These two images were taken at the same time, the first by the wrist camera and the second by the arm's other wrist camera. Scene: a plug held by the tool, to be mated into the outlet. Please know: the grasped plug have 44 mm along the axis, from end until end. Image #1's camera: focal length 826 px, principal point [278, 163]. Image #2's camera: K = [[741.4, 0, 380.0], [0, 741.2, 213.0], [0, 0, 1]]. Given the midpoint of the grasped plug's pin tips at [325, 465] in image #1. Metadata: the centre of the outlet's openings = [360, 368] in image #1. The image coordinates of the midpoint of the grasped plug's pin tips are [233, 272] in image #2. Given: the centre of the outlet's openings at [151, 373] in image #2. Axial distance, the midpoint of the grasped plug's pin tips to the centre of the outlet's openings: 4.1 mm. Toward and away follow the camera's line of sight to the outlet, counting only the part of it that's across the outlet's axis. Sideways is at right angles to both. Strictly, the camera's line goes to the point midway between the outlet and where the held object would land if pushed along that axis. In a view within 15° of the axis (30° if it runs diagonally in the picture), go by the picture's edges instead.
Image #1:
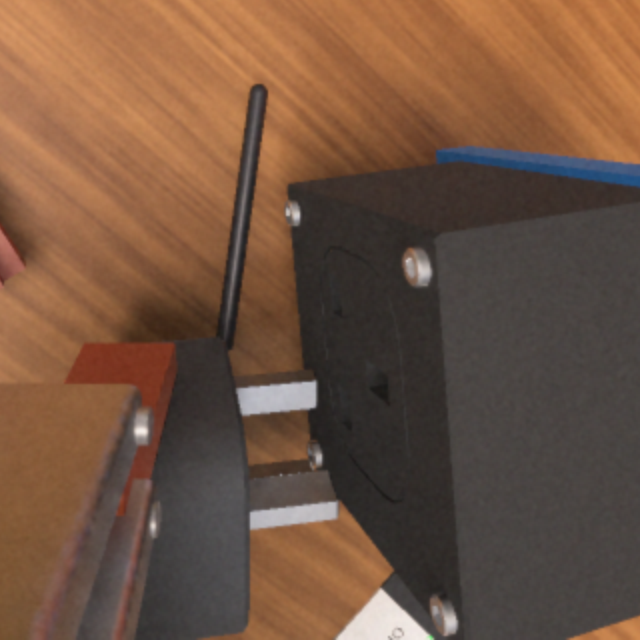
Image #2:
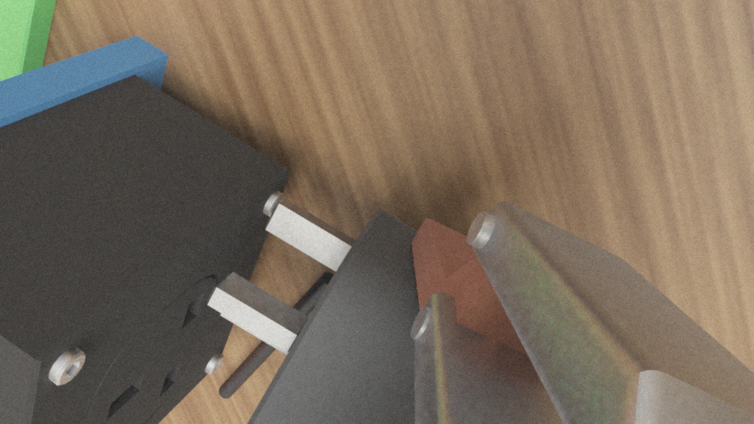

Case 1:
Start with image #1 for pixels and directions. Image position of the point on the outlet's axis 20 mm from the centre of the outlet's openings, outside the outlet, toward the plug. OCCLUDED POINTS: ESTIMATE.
[251, 390]
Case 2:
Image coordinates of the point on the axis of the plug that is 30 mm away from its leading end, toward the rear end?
[168, 483]
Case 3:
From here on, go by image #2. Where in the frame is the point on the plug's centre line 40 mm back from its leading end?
[411, 379]
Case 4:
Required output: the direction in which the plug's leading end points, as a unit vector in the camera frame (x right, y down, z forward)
[-0.86, -0.51, 0.02]
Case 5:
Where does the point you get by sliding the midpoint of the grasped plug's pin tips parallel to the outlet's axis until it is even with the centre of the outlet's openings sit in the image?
[215, 261]
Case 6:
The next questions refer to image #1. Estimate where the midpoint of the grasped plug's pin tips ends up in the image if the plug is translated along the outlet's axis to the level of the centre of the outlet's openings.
[345, 461]
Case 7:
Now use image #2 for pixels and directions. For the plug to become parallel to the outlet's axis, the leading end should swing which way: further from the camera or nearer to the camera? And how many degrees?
Further, 7°
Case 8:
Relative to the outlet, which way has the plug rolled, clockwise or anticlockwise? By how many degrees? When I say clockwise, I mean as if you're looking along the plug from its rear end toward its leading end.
Clockwise, 16°
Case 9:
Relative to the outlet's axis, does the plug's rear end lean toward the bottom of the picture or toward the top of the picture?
Up
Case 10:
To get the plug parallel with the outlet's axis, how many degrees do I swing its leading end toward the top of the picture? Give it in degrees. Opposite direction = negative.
+3
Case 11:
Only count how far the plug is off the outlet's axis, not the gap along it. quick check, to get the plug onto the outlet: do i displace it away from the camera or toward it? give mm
away from the camera, 9.2 mm
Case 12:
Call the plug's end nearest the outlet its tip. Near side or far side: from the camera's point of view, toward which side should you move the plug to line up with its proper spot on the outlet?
Far side
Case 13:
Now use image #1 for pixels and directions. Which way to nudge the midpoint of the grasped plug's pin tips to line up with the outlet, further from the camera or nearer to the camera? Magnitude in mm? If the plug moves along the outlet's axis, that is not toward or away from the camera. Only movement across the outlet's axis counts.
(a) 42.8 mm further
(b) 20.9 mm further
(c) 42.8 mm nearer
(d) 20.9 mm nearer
d
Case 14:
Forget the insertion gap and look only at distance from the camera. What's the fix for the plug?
Move it toward the camera.
